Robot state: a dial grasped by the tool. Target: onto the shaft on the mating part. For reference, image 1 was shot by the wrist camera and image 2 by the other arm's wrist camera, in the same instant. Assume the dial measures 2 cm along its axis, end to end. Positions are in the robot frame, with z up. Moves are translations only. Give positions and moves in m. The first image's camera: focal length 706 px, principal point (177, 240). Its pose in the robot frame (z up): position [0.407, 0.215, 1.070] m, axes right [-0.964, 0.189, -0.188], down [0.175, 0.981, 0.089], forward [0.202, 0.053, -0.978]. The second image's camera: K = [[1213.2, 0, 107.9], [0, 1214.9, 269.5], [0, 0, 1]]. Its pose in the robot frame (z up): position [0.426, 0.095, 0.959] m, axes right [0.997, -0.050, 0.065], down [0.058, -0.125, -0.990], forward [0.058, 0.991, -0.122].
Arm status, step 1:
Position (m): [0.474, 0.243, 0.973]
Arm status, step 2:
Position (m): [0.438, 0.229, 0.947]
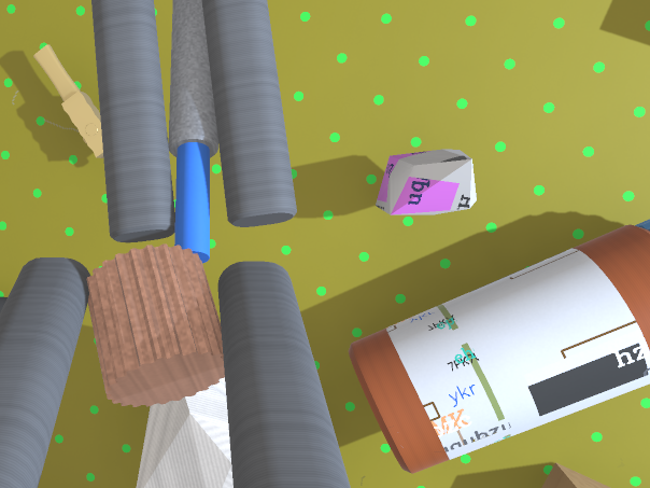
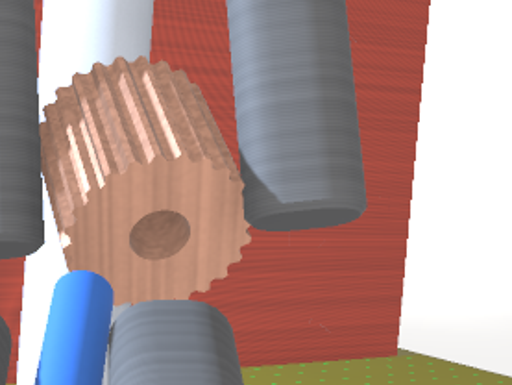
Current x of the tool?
0.438 m
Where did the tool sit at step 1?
[0.474, 0.243, 0.973]
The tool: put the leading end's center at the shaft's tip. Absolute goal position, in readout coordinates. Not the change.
[0.430, 0.228, 0.940]
